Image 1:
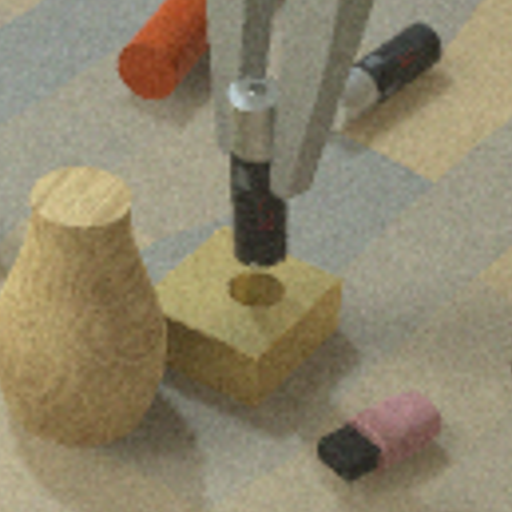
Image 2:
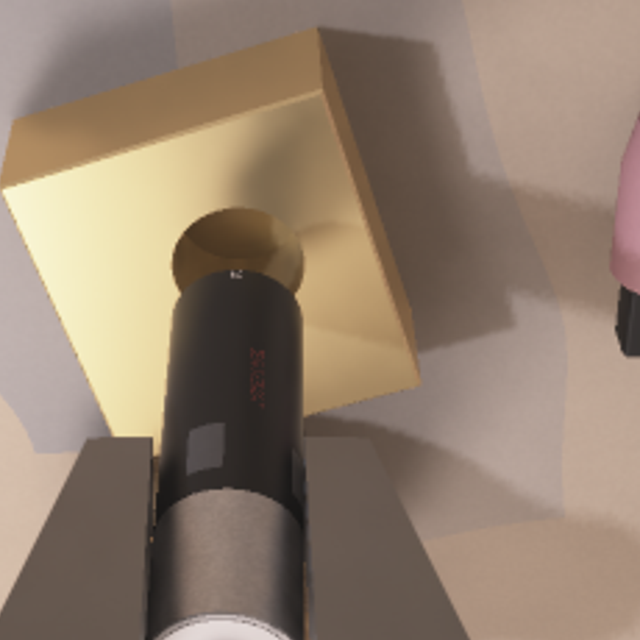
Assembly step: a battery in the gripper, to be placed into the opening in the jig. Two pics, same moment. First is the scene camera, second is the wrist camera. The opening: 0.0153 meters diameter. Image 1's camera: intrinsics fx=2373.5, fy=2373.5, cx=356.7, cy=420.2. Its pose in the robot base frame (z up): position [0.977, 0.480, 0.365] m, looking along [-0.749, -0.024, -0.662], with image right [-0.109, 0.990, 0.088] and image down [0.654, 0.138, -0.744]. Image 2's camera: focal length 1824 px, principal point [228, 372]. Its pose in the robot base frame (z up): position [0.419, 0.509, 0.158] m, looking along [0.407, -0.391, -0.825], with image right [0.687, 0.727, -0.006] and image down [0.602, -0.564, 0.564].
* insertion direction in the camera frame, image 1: [-0.09, 0.74, 0.66]
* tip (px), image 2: [237, 320]
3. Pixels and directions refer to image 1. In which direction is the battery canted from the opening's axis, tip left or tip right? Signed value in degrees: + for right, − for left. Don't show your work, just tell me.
5
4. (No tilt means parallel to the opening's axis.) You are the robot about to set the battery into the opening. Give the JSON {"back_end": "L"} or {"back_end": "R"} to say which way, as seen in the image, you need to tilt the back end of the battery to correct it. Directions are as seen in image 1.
{"back_end": "R"}
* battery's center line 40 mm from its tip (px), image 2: [226, 588]
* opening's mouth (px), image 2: [238, 266]
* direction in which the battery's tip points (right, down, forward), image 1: [-0.01, 0.72, 0.69]
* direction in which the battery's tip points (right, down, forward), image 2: [0.03, -0.63, 0.77]
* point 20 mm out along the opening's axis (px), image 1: [261, 228]
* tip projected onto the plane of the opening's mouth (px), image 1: [257, 288]
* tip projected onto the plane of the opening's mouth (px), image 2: [237, 262]
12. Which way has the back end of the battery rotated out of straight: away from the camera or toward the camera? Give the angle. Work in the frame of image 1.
Toward the camera, 2°
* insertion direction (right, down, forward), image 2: [0.01, -0.56, 0.83]
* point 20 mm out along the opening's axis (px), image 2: [237, 364]
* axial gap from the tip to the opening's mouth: 12.3 mm
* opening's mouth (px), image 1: [256, 289]
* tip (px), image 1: [260, 251]
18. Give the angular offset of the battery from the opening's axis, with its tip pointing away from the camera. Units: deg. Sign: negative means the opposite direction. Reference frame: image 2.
-5
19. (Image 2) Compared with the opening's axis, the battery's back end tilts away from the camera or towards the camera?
away
